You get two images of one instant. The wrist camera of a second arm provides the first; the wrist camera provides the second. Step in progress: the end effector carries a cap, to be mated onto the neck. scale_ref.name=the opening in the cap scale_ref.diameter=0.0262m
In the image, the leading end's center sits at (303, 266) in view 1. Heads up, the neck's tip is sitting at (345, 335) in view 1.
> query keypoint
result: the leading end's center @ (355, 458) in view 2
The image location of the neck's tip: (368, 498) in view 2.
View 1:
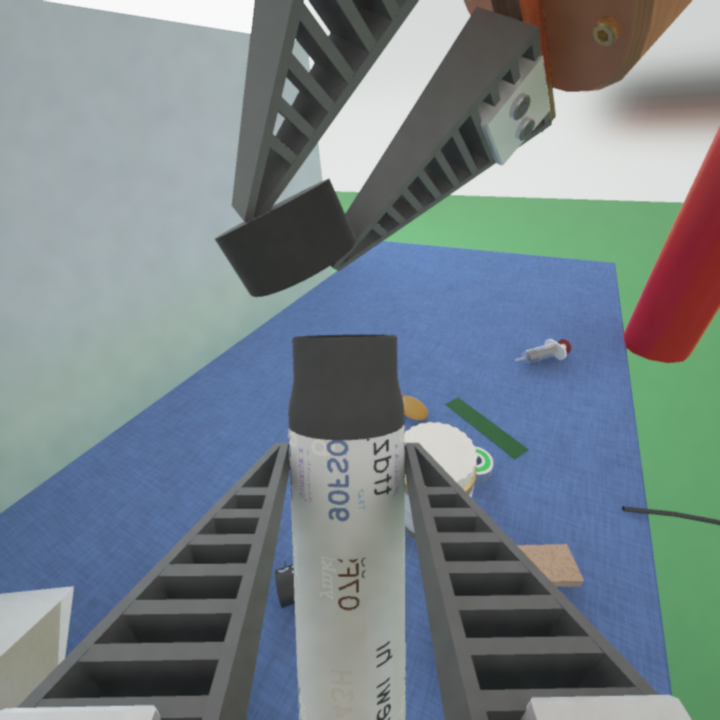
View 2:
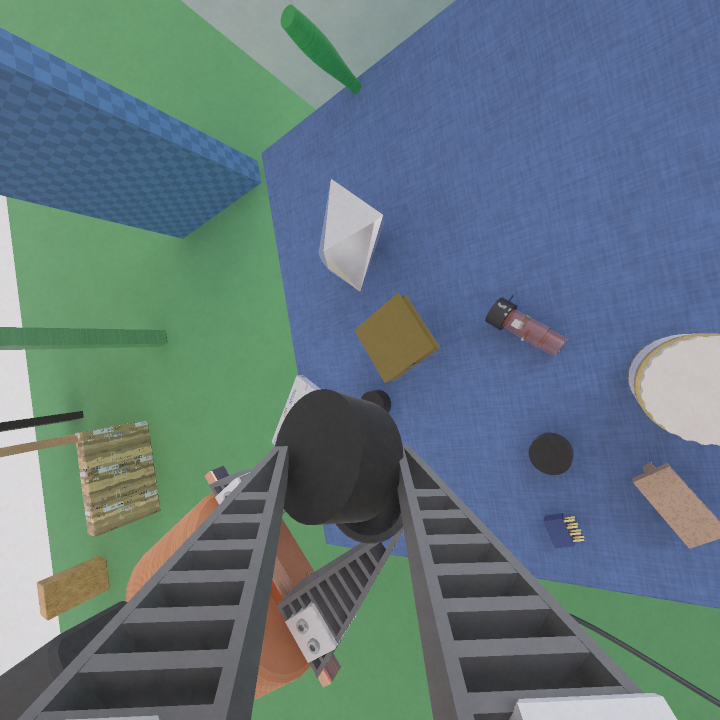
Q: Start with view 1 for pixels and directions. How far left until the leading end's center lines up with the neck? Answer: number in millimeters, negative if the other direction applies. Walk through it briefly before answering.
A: Leading end at (303, 266), neck at (345, 335)
Gap along the axis ≈ 17.5 mm
Pushed straight on, it lands at (305, 335)
Its miss has a component of 39.7 px left
Scale that way ≈ 4.02 px/mm
Offset = 39.7 / 4.02 = 9.9 mm
Final answer: -9.9
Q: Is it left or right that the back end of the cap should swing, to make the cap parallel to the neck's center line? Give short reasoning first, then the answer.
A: Leading end at (303, 266)
10 mm back along its center line: (282, 228)
If it were straight, that would be at (301, 225)
The difference has a component of 17.9 px left
At about 4.13 px/mm, that's 17.9 / 4.13 = 4.3 mm
Its back end leans asin(4.3 / 10) = 25° that way, so its leading end points right
Final answer: right
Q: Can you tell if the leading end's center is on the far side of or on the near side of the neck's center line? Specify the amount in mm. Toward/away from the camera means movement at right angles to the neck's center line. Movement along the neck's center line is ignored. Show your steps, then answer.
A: Leading end at (303, 266), neck at (345, 335)
Gap along the axis ≈ 17.5 mm
Pushed straight on, it lands at (305, 335)
Its miss has a component of 0.8 px to the far side
Scale that way ≈ 0.11 px/mm
Offset = 0.8 / 0.11 = 7.3 mm
Final answer: 7.3 mm to the far side
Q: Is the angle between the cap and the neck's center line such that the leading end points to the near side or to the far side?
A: far side
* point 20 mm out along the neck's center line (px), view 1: (343, 250)
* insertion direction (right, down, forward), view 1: [0.02, 0.99, 0.10]
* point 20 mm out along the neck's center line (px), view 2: (358, 510)
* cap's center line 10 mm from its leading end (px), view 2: (328, 454)
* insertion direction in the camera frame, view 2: [0.15, 0.23, 0.96]
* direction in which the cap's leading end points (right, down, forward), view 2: [0.67, 0.27, 0.70]
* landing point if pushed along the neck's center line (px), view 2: (364, 456)
